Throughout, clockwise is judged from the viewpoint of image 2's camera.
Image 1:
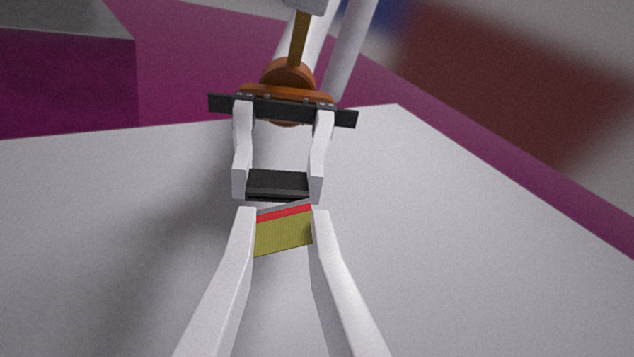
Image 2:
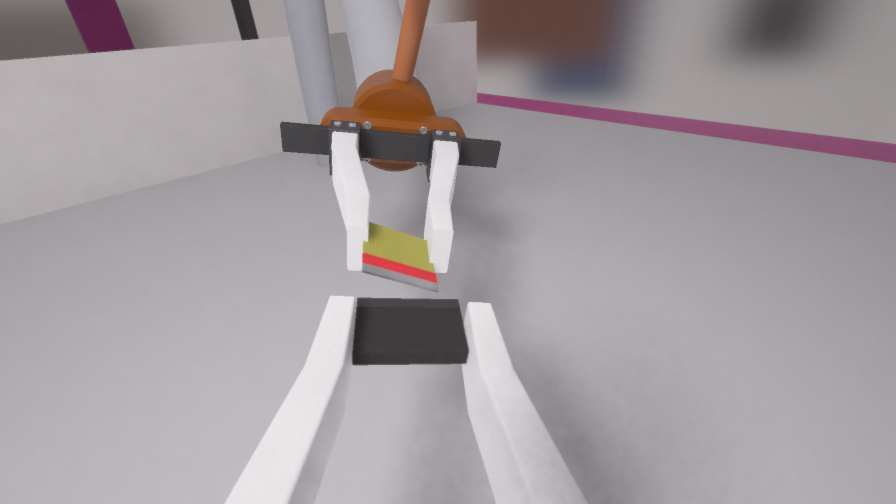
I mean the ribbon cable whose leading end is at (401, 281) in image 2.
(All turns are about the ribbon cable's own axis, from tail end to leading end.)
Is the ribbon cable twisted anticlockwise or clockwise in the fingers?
clockwise
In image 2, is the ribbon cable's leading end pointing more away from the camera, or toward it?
toward
